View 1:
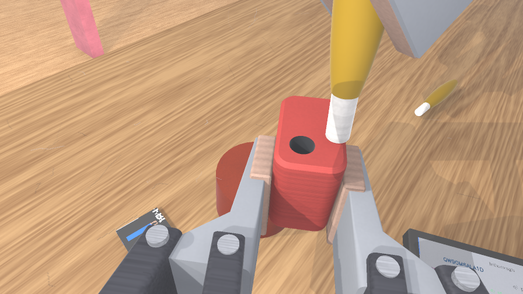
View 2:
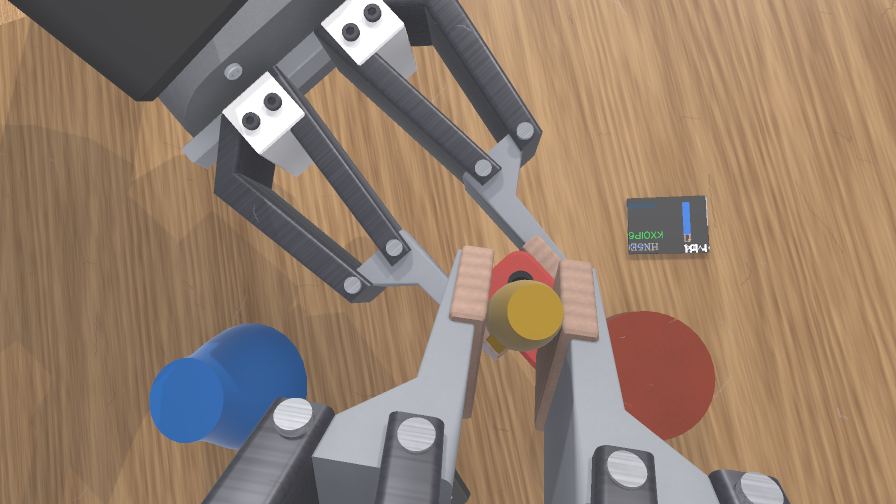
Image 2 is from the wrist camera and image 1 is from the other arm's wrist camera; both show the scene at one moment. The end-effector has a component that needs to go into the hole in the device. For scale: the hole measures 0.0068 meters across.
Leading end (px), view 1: (337, 136)
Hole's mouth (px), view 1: (302, 144)
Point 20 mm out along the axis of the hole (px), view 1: (313, 80)
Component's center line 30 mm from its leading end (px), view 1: (358, 24)
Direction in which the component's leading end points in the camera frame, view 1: [0.01, 0.75, 0.66]
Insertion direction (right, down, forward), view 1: [-0.03, 0.69, 0.72]
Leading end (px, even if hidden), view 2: (505, 321)
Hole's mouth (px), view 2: (520, 283)
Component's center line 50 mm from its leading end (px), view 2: (522, 315)
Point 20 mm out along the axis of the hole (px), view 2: (520, 274)
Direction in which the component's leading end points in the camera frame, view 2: [0.05, 0.14, 0.99]
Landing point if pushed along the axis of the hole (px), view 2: (505, 321)
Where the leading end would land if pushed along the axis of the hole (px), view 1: (337, 137)
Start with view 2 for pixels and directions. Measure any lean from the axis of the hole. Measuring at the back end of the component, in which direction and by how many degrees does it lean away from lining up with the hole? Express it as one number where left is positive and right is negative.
-5.1°
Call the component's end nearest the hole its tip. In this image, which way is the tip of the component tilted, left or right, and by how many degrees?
Left, 5.1 degrees
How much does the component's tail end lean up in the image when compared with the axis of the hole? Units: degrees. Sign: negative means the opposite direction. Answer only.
-1.1
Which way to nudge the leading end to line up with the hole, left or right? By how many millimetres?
Right, 4.0 mm
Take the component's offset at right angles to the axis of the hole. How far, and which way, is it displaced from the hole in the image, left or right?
4.0 mm left
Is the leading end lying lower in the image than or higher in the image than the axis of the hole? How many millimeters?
Lower, 9.4 mm
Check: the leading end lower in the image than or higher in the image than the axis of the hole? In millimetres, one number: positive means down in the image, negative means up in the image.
9.4
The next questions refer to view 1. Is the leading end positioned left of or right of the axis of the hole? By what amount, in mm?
Right, 8.5 mm
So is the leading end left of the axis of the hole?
No
